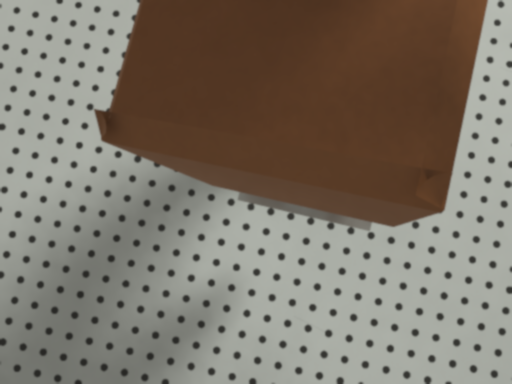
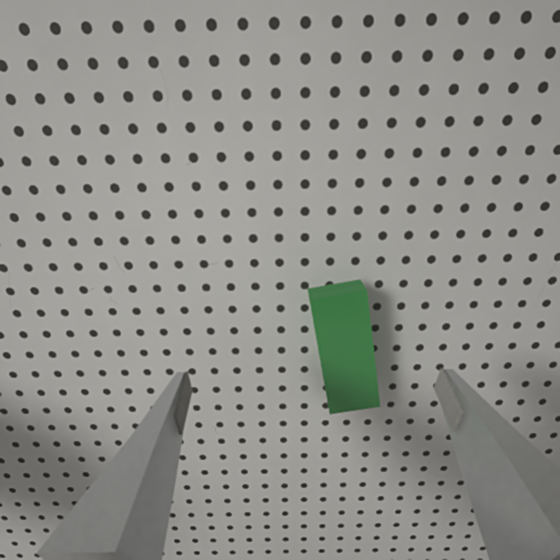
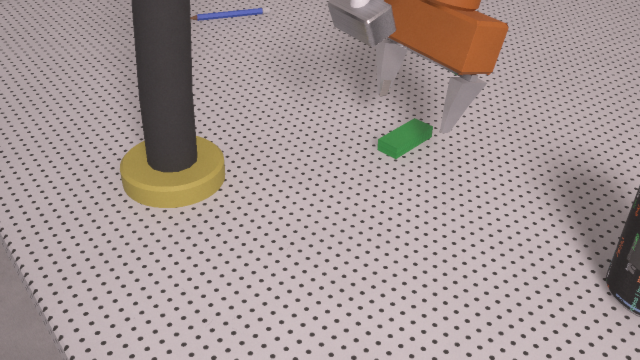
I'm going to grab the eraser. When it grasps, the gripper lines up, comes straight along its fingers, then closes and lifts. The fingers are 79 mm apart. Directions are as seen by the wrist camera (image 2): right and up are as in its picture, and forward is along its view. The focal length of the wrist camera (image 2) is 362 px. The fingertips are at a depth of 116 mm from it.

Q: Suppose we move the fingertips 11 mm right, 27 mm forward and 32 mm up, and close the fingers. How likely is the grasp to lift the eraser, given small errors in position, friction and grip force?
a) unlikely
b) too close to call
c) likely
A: b

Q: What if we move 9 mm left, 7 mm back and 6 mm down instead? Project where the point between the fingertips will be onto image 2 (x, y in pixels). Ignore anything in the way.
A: [287, 405]
